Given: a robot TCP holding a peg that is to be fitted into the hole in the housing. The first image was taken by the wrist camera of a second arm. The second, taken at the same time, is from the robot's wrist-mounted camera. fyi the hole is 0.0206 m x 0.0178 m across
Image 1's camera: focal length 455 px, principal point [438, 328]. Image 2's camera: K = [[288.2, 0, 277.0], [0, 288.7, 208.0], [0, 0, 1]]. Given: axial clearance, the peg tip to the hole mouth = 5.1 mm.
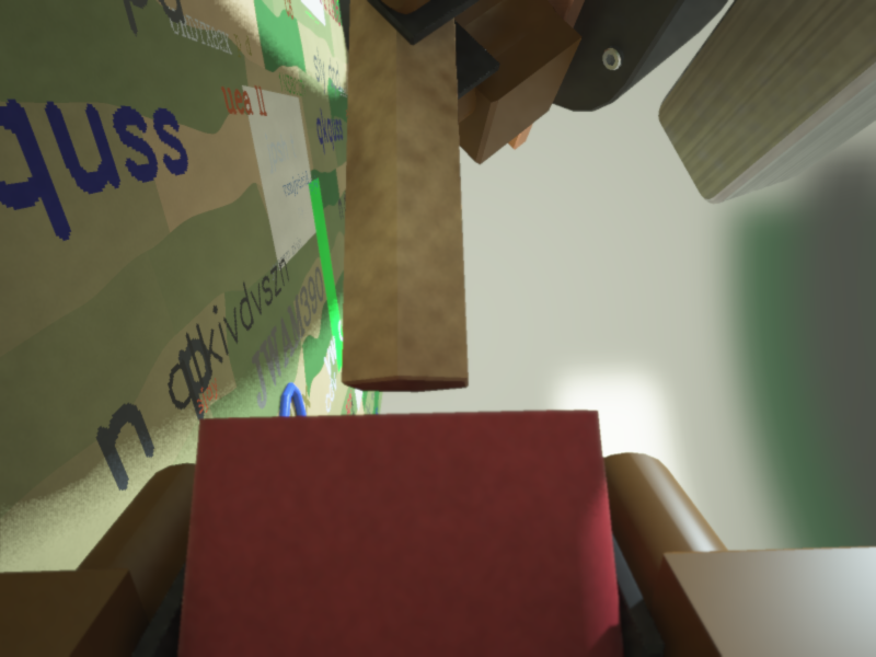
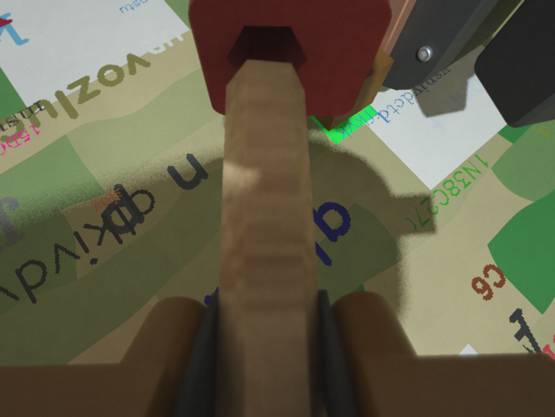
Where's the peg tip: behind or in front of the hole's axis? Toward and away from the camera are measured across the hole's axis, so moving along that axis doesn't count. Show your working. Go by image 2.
Image 2: tip at [266, 87], hole at [267, 58]
Image 1: tip at [409, 386], hole at [438, 420]
Let g be the gap along the axis, d the offset away from image 2's camera, and s the offset to the right in image 2
s ≈ -0.4 mm
In image 2 it looks 6.5 mm out along the axis: 0.69 g + 0.73 d = 6.5
In image 1 it looks 5.0 mm out along the axis: 1.0 g + 0.03 s = 5.0
Solving: g = 5.0 mm, d = 4.2 mm
Answer: Behind

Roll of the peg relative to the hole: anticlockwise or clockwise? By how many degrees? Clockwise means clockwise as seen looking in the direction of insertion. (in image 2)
5° clockwise

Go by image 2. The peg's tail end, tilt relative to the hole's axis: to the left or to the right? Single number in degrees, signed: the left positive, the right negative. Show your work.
Tip at [266, 87]
50 mm back along its center line: [269, 287]
If it were straight, that would be at [269, 287]
The difference has a component of 0.0 px to the right
At about 4.94 px/mm, that's 0.0 / 4.94 = 0.0 mm
Its tail end leans asin(0.0 / 50) = 0° that way
Answer: 0
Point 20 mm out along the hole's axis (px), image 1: [435, 289]
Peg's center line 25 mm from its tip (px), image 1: [407, 230]
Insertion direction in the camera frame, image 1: [0.02, 0.97, -0.23]
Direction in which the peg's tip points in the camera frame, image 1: [0.02, 0.97, -0.22]
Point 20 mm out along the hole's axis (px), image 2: [268, 126]
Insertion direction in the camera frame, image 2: [-0.03, -0.94, 0.33]
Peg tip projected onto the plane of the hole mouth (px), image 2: [265, 71]
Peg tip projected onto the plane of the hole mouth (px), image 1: [409, 421]
